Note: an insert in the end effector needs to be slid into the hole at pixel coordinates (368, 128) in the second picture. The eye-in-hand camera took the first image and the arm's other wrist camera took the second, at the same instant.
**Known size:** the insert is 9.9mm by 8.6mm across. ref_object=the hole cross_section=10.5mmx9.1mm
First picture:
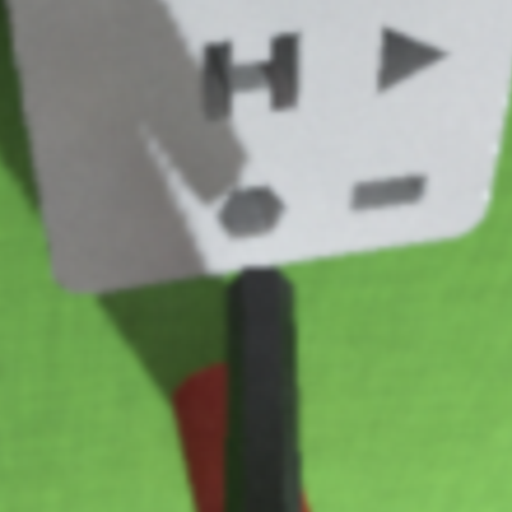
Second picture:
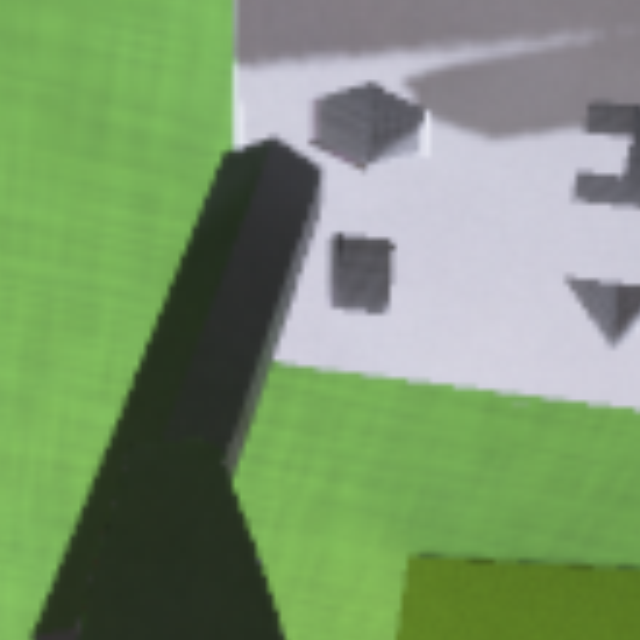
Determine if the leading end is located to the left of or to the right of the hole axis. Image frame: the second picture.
Left
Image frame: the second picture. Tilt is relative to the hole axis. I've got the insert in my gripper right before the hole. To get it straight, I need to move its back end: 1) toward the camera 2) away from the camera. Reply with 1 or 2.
2
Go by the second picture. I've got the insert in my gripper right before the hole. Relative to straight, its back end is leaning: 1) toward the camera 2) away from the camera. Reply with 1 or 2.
1
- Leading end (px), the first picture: (260, 285)
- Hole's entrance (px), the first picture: (251, 212)
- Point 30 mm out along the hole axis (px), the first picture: (303, 373)
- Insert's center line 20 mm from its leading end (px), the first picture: (262, 402)
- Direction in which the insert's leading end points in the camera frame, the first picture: [0.00, -0.86, 0.51]
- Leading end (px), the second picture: (272, 183)
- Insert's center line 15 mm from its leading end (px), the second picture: (231, 296)
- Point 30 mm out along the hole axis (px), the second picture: (318, 414)
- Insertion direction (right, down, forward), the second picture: [0.20, -0.82, 0.54]
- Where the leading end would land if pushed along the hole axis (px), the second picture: (286, 116)
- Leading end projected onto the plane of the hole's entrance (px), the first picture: (248, 248)
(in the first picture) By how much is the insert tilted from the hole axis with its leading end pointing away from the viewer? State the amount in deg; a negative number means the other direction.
-1
